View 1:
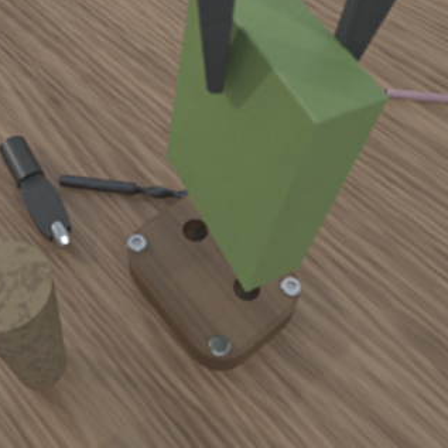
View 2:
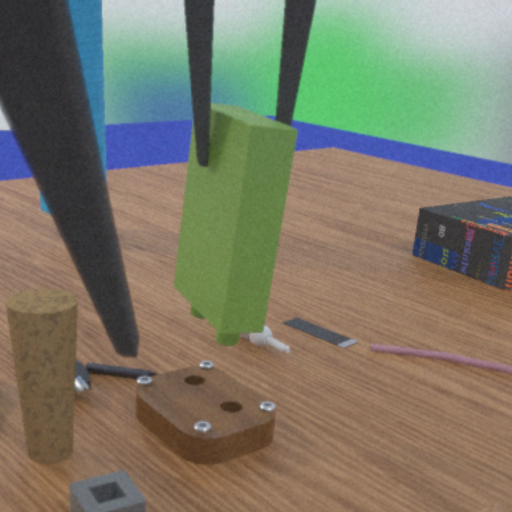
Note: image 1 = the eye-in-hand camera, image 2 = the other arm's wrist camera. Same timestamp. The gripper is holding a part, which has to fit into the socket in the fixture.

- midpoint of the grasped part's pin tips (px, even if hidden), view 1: [224, 223]
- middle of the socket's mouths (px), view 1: [220, 258]
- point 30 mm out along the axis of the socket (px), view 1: [226, 210]
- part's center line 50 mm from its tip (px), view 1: [258, 109]
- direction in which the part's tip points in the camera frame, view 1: [-0.08, 0.66, 0.75]
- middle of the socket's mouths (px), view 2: [212, 393]
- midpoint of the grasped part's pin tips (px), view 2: [213, 328]
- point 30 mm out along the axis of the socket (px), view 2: [216, 320]
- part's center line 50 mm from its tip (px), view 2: [232, 192]
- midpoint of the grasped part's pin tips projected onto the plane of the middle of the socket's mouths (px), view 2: [210, 396]
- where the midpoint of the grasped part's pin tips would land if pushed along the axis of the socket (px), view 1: [218, 267]

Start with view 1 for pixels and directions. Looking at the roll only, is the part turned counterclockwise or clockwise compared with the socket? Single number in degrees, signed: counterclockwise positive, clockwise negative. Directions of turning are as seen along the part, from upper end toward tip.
-11

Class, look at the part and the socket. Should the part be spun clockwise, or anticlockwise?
anticlockwise

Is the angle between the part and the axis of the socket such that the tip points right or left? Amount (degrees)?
left, 5 degrees

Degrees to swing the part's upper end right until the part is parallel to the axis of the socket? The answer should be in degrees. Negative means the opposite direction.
-5

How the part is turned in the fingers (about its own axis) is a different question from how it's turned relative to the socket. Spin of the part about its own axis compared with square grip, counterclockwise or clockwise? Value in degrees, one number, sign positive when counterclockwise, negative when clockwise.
26

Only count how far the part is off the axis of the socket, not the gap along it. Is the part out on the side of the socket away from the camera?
No

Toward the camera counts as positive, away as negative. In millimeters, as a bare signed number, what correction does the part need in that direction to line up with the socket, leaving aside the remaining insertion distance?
-3.2

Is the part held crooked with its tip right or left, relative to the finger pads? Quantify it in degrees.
left, 5 degrees

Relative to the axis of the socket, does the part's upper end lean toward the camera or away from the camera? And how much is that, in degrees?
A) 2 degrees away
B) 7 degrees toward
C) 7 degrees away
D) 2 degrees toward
A

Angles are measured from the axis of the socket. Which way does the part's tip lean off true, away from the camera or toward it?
Toward
